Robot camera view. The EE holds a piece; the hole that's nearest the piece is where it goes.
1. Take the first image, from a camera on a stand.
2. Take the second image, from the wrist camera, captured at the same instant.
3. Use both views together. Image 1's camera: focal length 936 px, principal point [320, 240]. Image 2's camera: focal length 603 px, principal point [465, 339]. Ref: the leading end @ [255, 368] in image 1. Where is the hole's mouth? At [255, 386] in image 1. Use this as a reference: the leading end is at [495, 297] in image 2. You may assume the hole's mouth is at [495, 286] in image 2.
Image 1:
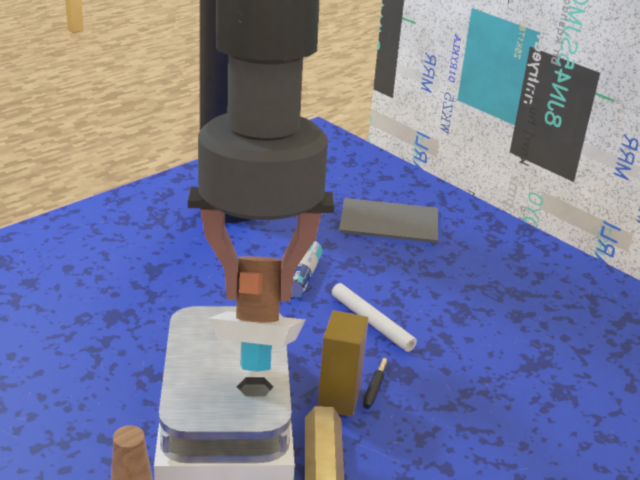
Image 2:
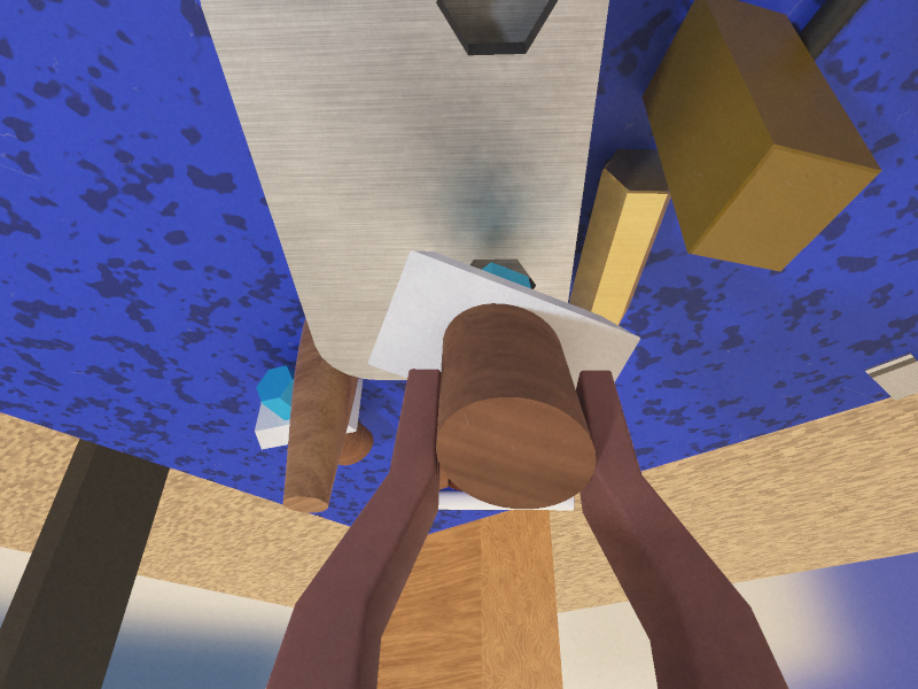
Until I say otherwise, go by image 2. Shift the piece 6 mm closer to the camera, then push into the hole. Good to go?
No. That move goes the wrong way. Tilt the piece's back end 2° left and 22° farther from the camera, pivoting on its leading end. Twist it 24° counterclockwise, as seen from its back end. Shift the piece 6 mm farther from the camera. Then push it straight in.
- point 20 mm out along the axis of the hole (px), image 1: [255, 362]
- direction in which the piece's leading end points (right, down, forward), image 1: [-0.05, 0.99, 0.09]
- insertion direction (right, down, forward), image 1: [-0.06, 0.89, 0.46]
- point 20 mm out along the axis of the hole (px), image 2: [496, 334]
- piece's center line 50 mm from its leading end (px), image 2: [507, 386]
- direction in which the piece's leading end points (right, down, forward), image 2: [0.00, -0.45, 0.89]
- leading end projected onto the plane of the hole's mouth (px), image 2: [494, 271]
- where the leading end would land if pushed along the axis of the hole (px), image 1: [254, 381]
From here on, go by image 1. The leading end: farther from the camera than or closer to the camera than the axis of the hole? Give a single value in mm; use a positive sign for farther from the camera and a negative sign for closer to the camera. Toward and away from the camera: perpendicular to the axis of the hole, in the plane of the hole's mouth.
6
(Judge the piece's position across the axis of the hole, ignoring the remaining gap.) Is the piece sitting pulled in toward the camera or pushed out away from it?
Pushed out away from the camera, 6 mm.
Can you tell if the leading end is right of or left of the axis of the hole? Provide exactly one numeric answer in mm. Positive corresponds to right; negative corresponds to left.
0
